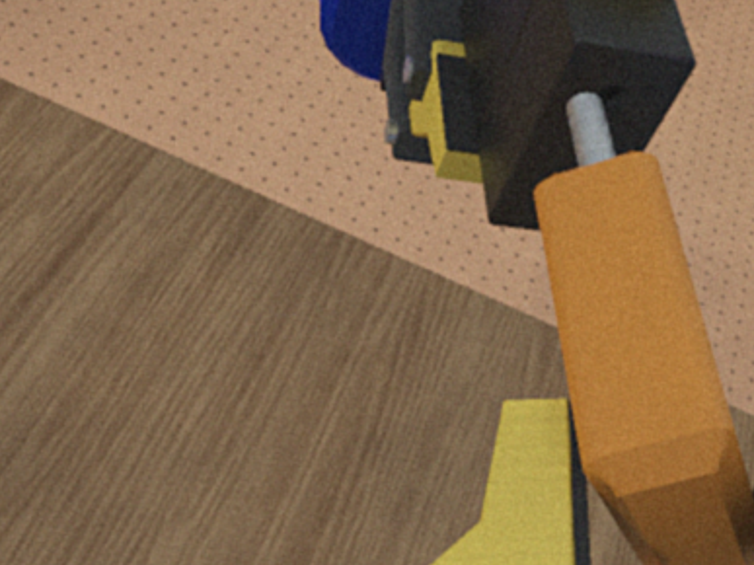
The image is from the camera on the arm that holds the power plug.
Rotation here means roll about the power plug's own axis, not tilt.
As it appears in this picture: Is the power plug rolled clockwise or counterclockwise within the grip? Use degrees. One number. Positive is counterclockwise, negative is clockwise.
14
